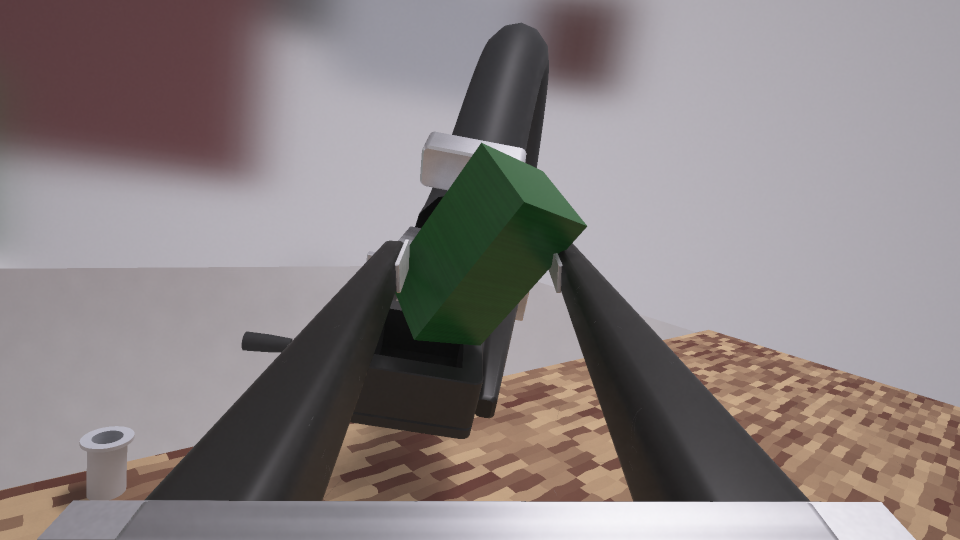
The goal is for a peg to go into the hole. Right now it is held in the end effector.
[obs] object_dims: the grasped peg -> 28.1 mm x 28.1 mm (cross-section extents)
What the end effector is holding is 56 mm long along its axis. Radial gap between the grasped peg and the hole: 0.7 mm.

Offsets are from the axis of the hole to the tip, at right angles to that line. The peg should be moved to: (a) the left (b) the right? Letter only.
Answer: a
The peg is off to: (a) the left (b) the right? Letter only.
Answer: b
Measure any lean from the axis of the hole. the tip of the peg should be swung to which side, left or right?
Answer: right
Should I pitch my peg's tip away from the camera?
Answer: No.
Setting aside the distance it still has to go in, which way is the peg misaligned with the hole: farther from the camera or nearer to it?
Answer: Farther
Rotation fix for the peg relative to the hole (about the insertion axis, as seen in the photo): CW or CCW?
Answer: CW
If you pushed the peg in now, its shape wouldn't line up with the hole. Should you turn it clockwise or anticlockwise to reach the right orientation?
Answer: Turn it clockwise.
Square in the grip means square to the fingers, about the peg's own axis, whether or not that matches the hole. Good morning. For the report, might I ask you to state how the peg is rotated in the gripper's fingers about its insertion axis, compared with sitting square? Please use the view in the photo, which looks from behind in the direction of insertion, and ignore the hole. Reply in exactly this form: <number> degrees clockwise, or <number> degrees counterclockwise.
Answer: 28.4 degrees counterclockwise
